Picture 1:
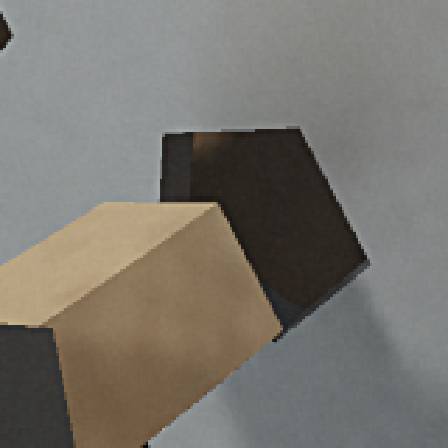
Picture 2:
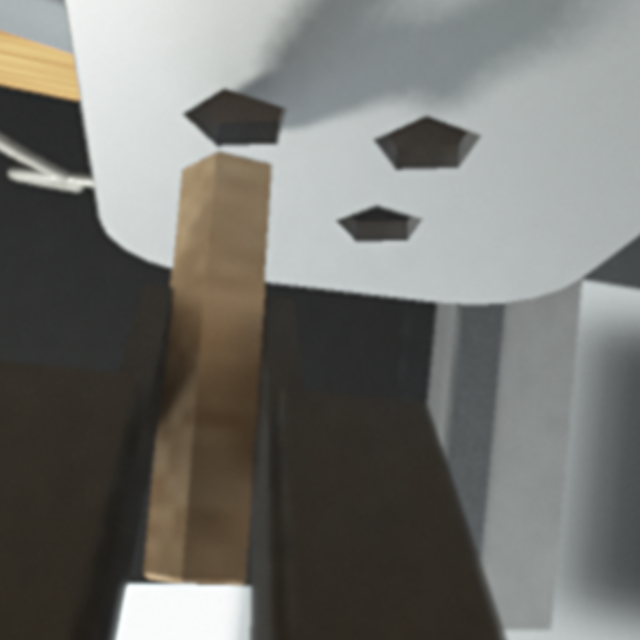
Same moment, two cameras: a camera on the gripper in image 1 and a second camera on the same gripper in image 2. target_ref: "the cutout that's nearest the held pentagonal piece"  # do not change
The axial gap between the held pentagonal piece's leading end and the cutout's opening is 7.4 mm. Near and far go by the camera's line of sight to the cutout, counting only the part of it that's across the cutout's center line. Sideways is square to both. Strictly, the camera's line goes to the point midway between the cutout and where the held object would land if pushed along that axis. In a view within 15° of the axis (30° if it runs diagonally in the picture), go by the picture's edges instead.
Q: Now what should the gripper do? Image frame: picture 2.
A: Tilt the held pentagonal piece's tail end 5 degrees closer to the camera, pivoting on its leading end. Then guide it straight in.
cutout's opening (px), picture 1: [251, 228]
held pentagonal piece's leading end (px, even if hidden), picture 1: [186, 287]
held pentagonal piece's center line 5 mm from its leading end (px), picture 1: [128, 329]
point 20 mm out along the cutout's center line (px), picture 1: [48, 410]
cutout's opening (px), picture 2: [237, 121]
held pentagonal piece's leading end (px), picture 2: [230, 170]
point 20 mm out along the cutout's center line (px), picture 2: [223, 259]
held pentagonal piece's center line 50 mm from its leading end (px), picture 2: [199, 571]
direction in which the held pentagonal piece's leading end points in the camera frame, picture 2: [0.06, -0.97, 0.24]
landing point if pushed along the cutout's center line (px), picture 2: [235, 121]
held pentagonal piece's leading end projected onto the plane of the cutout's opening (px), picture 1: [252, 225]
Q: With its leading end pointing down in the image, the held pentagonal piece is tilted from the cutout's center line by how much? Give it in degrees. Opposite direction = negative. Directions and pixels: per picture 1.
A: 4
